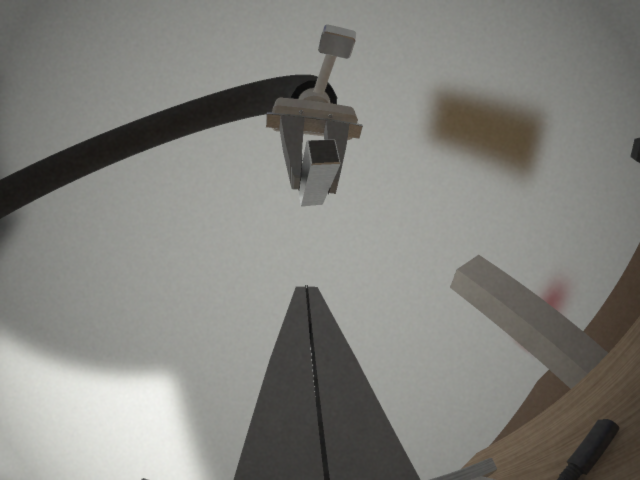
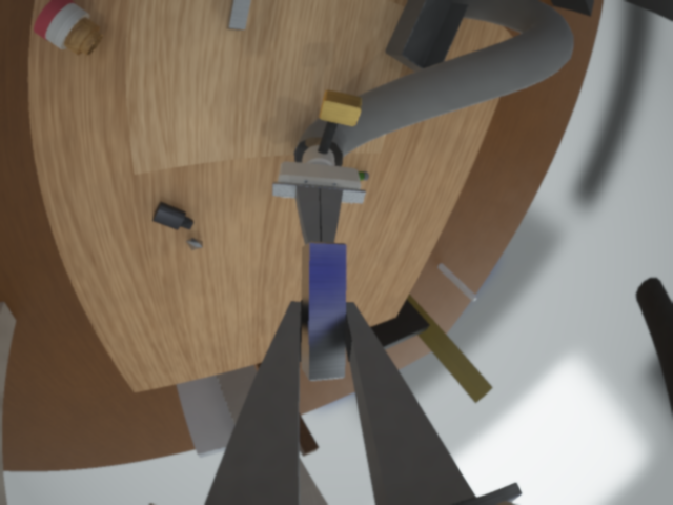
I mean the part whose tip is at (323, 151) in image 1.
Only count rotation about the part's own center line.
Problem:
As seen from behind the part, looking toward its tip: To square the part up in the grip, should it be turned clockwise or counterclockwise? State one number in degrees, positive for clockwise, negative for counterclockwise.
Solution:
-12.0
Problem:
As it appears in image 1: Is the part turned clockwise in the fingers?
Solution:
No
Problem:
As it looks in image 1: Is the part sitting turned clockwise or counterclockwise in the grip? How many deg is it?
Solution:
Counterclockwise, 12.0°
